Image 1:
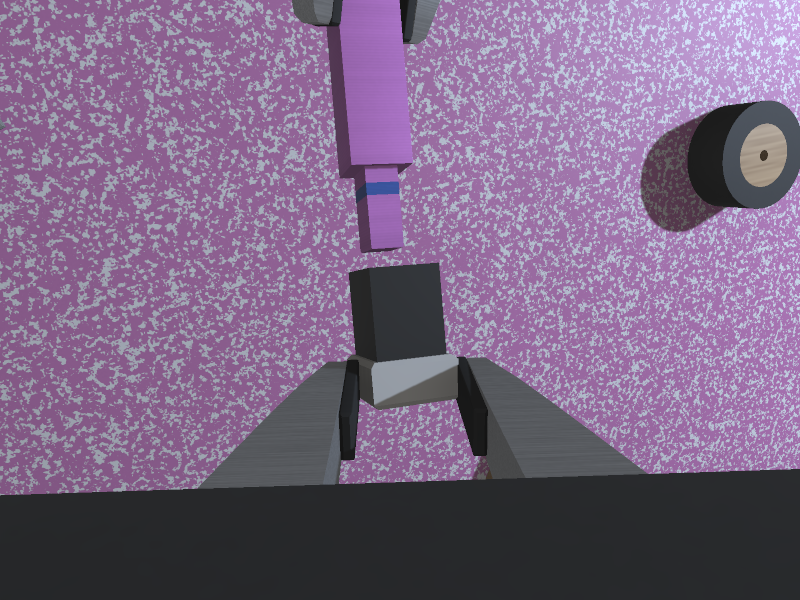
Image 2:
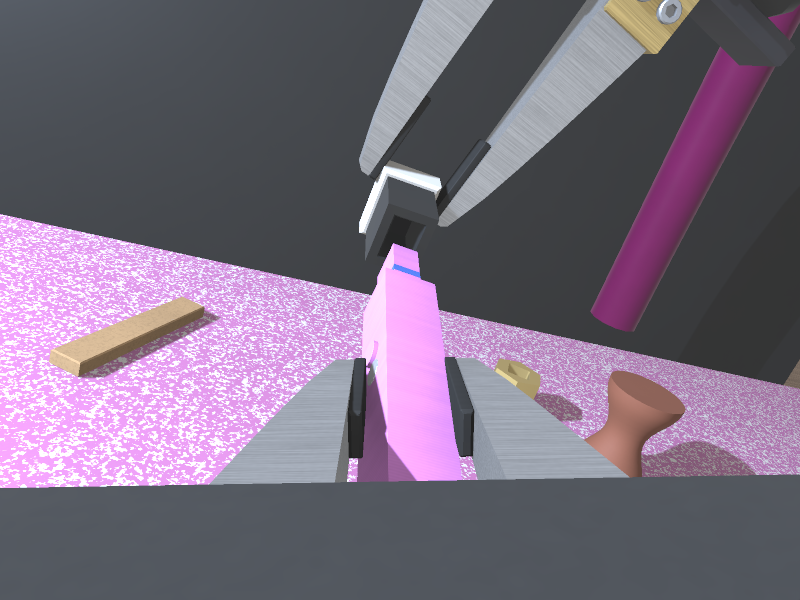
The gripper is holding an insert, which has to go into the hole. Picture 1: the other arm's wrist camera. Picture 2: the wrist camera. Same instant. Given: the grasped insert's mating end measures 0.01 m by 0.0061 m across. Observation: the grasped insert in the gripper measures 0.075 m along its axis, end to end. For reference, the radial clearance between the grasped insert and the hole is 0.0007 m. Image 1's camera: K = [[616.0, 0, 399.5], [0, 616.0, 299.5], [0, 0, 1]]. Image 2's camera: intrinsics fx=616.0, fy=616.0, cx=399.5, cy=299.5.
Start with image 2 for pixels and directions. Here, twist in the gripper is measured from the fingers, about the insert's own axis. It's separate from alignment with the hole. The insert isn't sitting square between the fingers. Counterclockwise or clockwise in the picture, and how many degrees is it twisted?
Clockwise, 22°
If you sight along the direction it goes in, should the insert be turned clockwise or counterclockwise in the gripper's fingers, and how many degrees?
Counterclockwise, 22 degrees
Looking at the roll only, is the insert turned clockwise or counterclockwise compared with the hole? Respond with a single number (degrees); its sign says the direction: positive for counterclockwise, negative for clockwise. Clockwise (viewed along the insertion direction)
-2
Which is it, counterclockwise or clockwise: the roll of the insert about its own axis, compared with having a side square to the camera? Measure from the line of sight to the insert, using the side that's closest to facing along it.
clockwise
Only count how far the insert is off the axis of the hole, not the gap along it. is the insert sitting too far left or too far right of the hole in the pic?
too far left
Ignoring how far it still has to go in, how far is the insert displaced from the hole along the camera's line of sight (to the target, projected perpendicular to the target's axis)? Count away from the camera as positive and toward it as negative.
+4.0 mm
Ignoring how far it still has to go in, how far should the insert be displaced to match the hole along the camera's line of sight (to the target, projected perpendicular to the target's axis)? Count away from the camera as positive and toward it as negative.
-4.0 mm
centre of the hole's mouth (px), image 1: [391, 267]
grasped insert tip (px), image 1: [381, 250]
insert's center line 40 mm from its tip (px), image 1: [363, 39]
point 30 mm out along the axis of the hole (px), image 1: [377, 104]
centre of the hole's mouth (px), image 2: [401, 241]
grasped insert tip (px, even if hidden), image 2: [397, 263]
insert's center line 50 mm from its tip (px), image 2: [404, 413]
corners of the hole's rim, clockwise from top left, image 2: [395, 216], [425, 226], [407, 265], [378, 256]
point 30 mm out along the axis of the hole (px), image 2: [405, 313]
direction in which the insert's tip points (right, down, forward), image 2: [-0.03, -0.56, 0.83]
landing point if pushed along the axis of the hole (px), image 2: [396, 256]
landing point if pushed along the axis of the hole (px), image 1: [383, 269]
